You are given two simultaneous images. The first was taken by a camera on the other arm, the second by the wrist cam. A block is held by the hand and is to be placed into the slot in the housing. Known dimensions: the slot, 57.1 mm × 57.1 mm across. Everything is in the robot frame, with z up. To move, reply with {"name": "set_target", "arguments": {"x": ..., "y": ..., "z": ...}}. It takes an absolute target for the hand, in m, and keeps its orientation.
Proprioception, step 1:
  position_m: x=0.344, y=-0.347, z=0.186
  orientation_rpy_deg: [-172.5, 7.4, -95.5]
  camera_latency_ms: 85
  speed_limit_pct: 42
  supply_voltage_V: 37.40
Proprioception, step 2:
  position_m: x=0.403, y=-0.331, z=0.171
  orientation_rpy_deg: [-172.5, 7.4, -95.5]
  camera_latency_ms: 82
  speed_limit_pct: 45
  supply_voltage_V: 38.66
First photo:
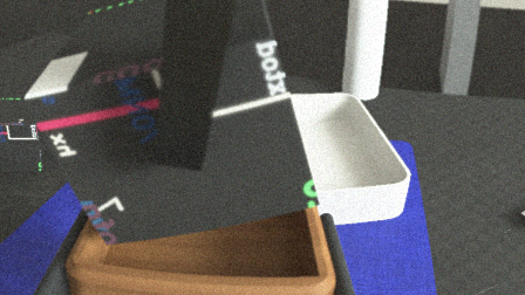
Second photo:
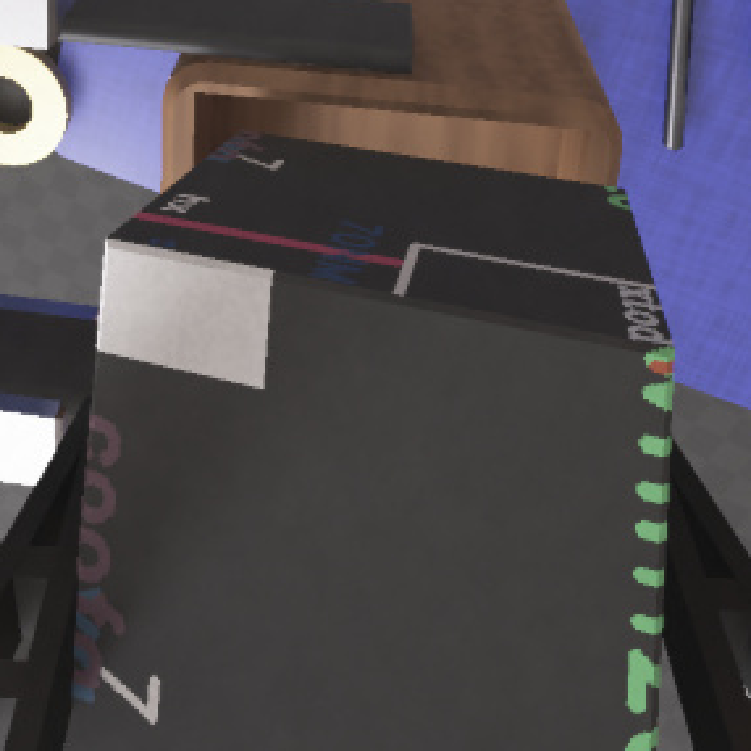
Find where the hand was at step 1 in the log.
x=0.344, y=-0.347, z=0.186
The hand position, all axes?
x=0.403, y=-0.331, z=0.171
